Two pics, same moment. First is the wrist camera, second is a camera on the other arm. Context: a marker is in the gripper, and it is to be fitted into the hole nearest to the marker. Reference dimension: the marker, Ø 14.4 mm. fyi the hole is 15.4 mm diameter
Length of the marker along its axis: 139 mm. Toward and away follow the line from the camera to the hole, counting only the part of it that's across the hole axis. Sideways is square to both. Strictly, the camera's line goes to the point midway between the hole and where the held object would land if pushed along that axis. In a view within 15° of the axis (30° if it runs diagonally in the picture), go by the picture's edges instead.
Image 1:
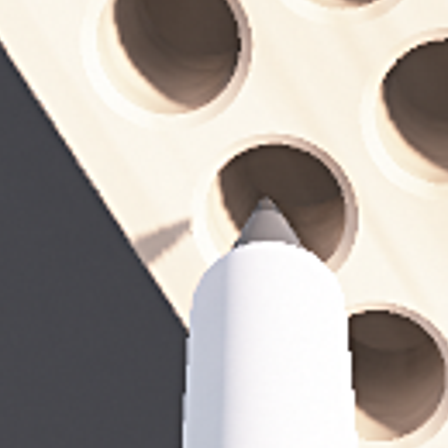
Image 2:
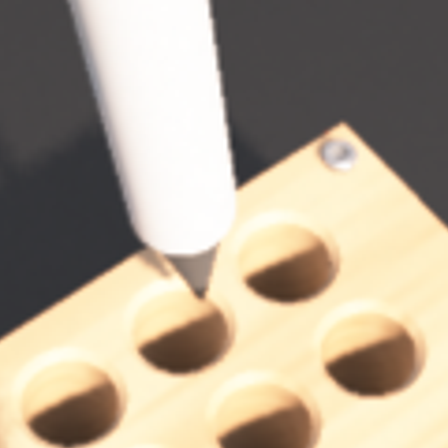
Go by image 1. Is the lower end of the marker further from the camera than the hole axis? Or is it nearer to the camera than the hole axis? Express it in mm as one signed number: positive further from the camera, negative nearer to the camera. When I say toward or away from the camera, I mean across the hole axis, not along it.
-3
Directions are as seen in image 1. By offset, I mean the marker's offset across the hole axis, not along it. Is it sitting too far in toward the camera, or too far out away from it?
Too far in toward the camera
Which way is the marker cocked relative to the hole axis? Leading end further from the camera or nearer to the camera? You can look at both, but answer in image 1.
Nearer
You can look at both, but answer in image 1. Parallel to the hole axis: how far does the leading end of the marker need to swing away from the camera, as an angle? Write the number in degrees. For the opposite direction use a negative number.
3.9
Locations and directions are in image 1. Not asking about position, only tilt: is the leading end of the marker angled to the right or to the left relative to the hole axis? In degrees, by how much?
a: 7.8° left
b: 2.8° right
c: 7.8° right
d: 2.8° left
a
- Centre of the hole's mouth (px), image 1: [274, 217]
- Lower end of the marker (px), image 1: [266, 204]
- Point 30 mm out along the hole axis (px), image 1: [243, 300]
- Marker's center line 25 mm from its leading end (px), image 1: [267, 302]
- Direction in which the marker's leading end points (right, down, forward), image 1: [0.00, -0.51, 0.86]
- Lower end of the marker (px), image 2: [201, 297]
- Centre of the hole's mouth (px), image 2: [179, 326]
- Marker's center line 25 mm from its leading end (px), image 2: [184, 216]
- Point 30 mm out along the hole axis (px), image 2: [177, 212]
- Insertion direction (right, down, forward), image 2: [-0.02, 0.38, 0.92]
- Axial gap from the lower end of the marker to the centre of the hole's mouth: 8 mm
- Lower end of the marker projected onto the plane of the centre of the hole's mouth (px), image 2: [201, 324]
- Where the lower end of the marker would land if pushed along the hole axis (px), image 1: [273, 185]
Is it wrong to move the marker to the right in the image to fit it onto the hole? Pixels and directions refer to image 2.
Yes
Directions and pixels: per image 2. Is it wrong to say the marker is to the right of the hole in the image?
No
